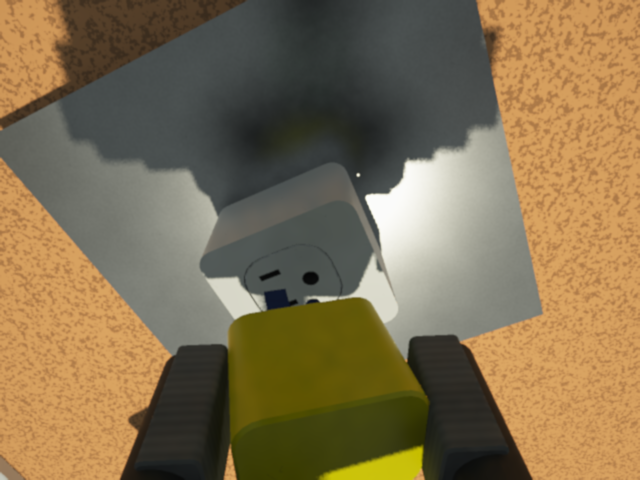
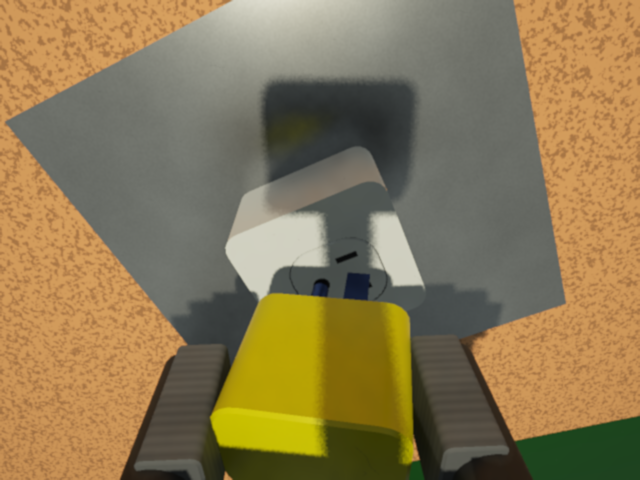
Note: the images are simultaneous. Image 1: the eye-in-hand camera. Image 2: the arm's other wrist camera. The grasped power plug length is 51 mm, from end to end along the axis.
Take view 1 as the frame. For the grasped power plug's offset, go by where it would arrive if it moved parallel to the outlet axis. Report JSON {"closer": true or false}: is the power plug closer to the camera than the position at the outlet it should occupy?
{"closer": false}
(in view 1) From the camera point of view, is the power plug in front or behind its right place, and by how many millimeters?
Behind, 1.9 mm
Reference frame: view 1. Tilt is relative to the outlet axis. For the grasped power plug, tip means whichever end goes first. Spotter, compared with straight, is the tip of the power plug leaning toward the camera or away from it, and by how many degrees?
Away from the camera, 5°
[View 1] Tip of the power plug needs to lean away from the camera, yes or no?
No
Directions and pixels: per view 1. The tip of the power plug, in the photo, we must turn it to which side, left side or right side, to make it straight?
right
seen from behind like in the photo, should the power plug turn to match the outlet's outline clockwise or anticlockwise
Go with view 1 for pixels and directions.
anticlockwise
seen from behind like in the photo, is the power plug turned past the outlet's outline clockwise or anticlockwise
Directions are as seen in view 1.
clockwise
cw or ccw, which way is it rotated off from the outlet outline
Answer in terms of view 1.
cw
